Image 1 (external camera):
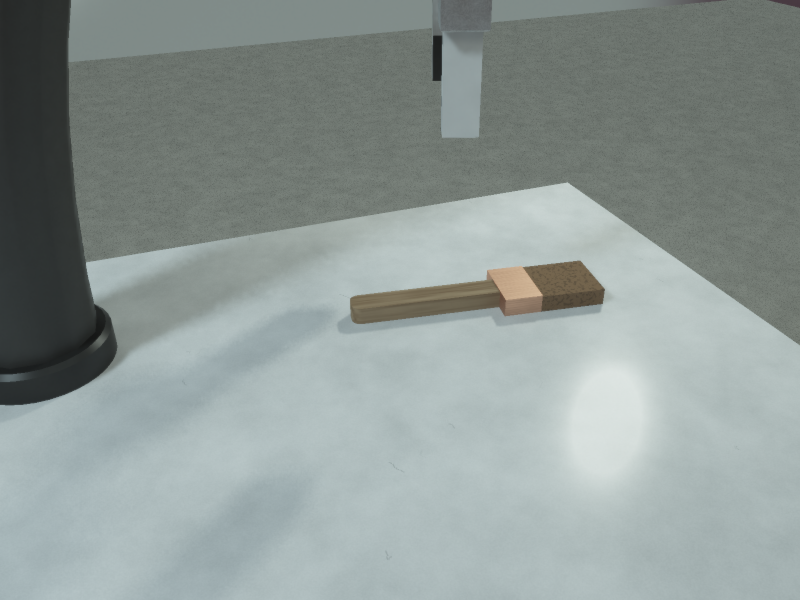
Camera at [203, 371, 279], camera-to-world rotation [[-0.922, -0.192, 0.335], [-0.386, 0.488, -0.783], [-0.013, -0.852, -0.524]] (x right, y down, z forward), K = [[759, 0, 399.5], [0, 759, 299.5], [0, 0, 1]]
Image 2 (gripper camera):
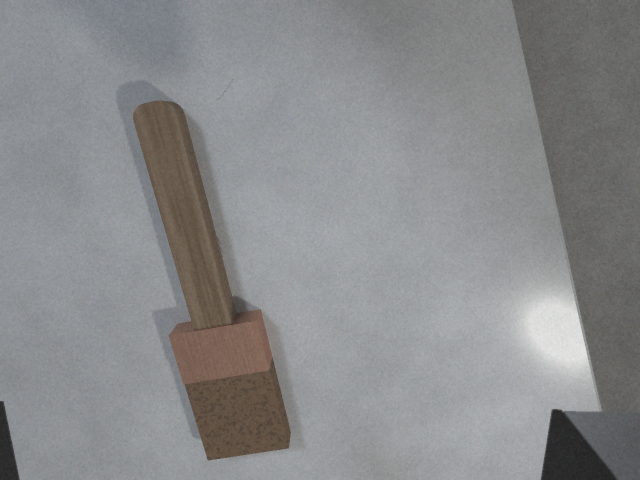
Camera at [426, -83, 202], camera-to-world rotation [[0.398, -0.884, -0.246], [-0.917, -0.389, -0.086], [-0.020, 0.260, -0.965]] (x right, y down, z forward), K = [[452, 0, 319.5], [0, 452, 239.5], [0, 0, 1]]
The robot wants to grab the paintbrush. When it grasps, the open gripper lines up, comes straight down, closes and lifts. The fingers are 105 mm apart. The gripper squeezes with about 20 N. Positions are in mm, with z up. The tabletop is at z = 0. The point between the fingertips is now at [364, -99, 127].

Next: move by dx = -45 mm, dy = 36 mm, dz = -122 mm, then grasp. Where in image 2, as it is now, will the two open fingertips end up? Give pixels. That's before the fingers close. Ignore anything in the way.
[90, 314] and [310, 316]

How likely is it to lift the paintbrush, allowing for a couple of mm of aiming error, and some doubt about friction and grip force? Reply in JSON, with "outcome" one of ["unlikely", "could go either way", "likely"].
{"outcome": "likely"}

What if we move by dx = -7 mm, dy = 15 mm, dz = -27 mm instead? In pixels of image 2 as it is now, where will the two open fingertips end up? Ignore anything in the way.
[20, 375] and [428, 381]
